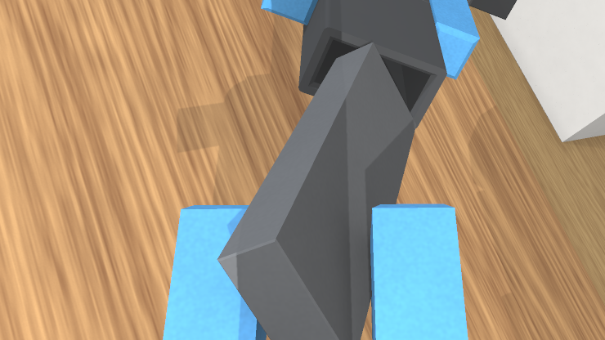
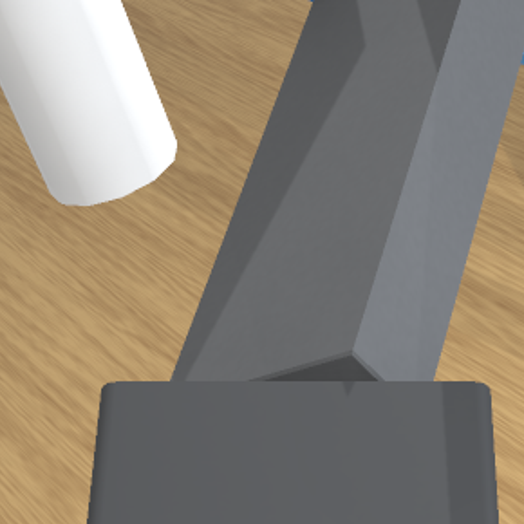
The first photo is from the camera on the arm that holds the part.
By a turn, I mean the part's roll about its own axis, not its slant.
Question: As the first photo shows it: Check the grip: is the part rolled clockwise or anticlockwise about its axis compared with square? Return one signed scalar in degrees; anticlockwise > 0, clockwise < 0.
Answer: 28

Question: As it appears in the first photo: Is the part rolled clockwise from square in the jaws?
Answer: no

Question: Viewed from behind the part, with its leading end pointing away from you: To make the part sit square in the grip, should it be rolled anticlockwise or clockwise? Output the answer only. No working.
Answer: clockwise
